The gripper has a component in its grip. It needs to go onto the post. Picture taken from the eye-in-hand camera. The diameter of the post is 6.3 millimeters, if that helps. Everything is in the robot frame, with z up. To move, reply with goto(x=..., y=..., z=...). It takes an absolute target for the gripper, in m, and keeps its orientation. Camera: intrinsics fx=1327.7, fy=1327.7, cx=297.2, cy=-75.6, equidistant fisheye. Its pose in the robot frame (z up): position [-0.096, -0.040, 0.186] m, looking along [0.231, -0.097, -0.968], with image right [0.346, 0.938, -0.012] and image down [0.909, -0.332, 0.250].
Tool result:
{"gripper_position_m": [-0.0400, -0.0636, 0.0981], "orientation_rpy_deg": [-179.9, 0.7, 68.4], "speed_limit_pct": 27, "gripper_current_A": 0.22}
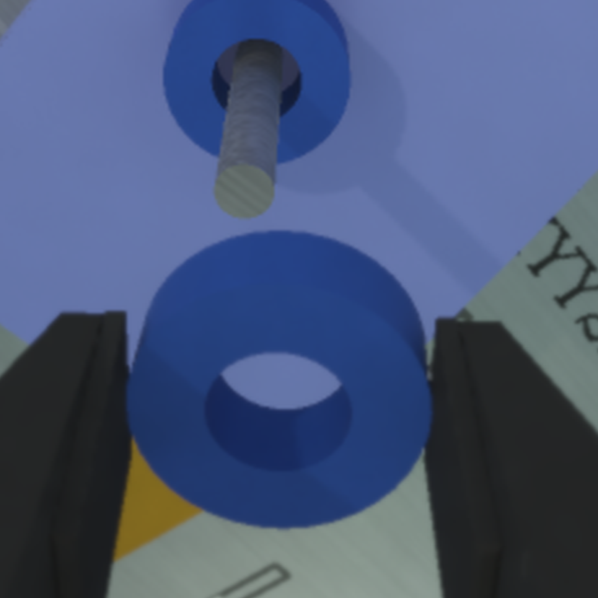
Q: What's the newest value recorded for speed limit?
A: 27%
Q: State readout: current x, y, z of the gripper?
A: [-0.0400, -0.0636, 0.0981]
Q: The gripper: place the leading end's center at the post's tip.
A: goto(x=-0.0420, y=-0.0679, z=0.0678)
